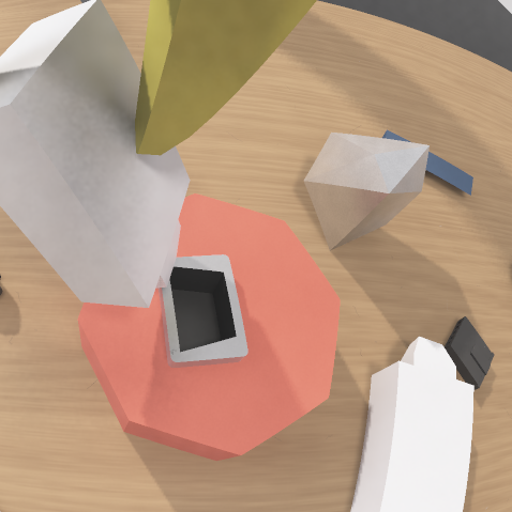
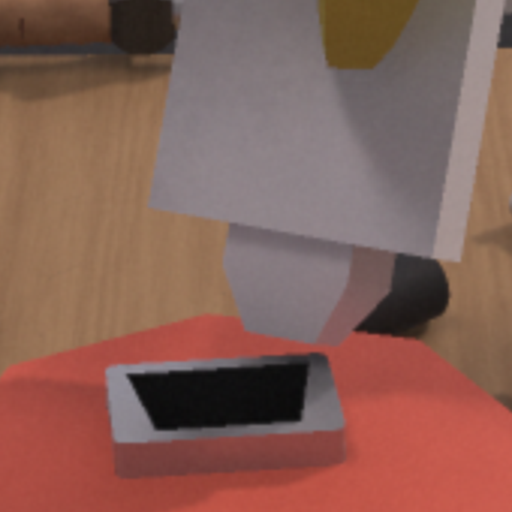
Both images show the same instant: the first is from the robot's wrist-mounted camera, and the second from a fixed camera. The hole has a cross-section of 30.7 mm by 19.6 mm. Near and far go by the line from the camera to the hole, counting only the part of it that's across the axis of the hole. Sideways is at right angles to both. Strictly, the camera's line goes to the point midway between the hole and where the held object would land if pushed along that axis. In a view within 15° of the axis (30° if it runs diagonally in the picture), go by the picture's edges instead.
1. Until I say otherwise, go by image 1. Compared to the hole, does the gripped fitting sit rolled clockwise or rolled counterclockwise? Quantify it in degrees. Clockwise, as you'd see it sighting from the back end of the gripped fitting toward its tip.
24° clockwise

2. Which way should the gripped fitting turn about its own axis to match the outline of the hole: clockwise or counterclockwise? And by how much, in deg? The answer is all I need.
24° counterclockwise

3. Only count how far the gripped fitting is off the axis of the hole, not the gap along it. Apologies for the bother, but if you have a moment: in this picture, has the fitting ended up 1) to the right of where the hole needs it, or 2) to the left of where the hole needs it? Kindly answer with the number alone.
2

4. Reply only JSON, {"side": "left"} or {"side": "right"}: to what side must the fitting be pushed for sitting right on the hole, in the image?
{"side": "right"}

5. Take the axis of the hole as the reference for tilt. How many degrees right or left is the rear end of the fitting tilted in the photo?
27° left.

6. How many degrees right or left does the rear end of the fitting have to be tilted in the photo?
27° right.

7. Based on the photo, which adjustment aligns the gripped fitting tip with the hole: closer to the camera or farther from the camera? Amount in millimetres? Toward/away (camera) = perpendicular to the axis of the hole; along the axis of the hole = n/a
4.5 mm closer

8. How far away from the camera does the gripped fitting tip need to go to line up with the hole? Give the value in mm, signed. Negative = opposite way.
-4.5

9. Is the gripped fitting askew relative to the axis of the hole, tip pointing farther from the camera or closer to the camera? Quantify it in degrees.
2° closer

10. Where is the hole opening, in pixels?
(202, 305)

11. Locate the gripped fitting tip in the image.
(158, 271)

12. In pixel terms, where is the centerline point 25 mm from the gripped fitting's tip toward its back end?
(130, 220)

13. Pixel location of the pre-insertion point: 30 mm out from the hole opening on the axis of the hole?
(225, 260)

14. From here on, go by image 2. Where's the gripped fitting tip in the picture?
(286, 337)

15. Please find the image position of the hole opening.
(223, 396)

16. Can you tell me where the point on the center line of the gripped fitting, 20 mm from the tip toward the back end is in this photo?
(307, 219)

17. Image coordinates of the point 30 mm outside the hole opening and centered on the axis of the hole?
(217, 231)

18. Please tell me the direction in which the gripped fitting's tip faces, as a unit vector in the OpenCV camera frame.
[-0.17, 0.98, -0.03]

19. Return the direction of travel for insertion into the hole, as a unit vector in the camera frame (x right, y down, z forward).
[0.05, 0.92, 0.38]

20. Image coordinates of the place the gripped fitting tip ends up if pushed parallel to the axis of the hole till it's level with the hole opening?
(287, 352)

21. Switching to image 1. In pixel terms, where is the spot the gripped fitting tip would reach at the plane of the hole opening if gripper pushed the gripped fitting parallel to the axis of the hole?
(157, 275)

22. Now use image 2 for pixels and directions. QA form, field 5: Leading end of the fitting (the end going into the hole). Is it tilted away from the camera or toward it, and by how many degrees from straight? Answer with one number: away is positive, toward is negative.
-25°

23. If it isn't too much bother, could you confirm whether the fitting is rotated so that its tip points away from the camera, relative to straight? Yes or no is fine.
No
